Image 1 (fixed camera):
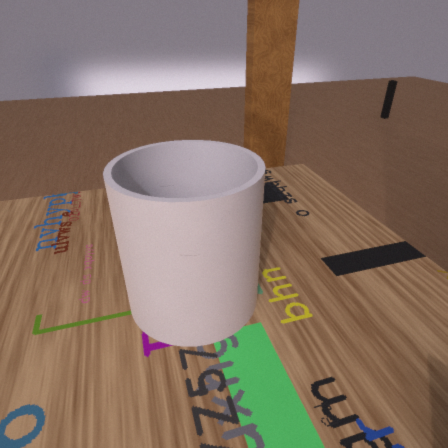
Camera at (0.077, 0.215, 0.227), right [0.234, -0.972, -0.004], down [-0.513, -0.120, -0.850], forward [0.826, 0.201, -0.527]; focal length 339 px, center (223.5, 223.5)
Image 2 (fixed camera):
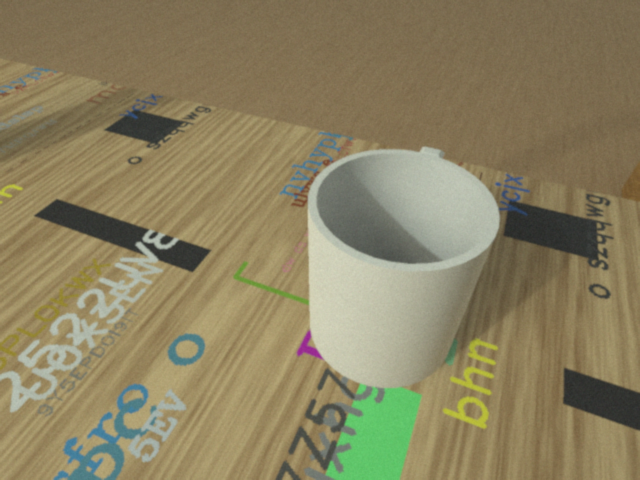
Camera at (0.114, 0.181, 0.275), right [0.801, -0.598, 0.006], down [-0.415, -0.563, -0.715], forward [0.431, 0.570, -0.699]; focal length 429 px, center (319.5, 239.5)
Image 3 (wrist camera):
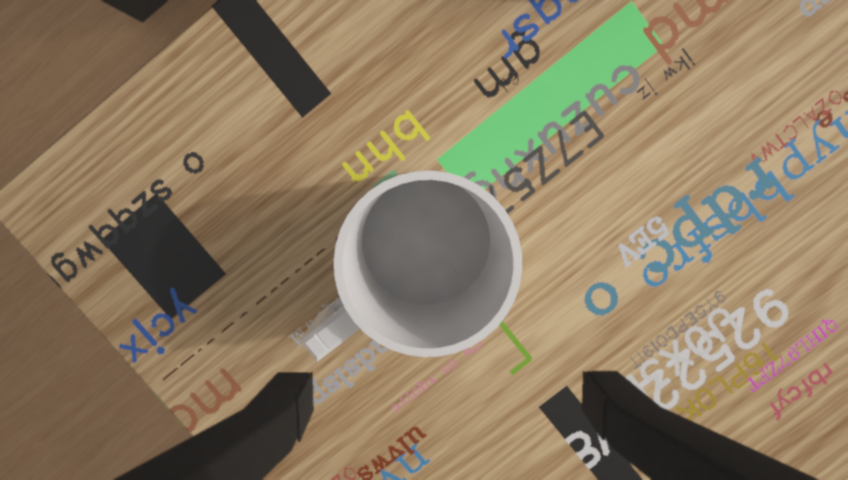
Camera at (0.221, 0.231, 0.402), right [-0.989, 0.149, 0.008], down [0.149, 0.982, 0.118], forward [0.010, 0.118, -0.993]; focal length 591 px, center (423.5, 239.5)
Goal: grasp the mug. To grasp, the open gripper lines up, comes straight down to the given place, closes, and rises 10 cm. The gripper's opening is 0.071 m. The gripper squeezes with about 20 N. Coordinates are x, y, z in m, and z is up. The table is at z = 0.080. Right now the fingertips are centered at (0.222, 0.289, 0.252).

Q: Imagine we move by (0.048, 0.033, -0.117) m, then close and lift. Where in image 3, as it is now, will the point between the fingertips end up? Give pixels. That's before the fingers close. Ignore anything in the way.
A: (345, 380)

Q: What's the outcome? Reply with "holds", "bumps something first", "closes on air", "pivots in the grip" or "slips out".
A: closes on air

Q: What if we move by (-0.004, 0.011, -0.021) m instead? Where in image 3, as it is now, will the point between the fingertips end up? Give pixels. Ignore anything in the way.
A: (464, 396)

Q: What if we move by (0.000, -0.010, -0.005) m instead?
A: (441, 348)
